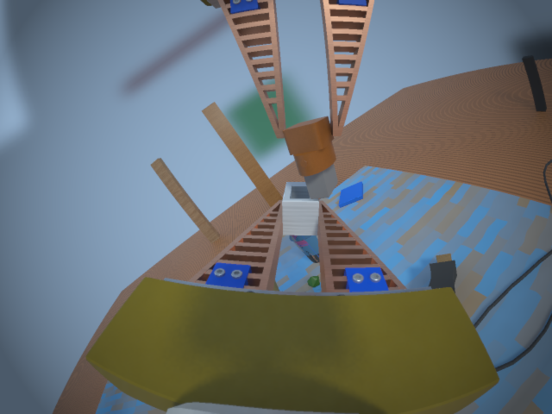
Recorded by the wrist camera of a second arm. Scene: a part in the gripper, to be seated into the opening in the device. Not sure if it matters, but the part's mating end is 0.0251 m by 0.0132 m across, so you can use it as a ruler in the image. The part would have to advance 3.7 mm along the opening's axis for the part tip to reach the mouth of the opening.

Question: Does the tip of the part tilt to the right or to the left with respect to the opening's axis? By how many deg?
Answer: right, 16°
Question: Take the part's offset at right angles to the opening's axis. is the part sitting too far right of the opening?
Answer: yes
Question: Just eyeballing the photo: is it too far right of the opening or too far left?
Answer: It's too far right.
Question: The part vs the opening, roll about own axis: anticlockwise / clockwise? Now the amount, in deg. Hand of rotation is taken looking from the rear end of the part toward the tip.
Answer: clockwise, 22°
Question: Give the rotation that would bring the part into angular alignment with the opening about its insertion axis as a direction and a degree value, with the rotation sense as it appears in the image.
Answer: anticlockwise 22 deg
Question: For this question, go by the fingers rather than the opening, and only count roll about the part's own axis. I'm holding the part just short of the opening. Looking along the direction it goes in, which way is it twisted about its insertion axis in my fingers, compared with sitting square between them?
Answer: Clockwise
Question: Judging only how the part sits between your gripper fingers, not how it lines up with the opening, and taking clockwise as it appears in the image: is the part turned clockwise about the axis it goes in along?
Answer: Yes
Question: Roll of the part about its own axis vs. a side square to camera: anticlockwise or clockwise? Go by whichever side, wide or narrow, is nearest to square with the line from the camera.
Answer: clockwise
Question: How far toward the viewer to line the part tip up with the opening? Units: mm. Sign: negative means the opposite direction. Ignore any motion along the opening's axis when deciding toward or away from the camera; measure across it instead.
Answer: -5.5
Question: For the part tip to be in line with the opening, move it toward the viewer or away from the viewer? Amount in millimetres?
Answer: away, 5.5 mm
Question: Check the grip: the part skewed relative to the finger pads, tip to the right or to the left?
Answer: right
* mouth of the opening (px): (299, 192)
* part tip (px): (325, 190)
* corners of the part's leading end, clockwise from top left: (321, 184), (337, 182), (328, 197), (311, 199)
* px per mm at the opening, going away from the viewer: 0.5
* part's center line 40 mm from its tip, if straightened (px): (326, 132)
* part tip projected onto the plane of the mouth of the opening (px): (324, 195)
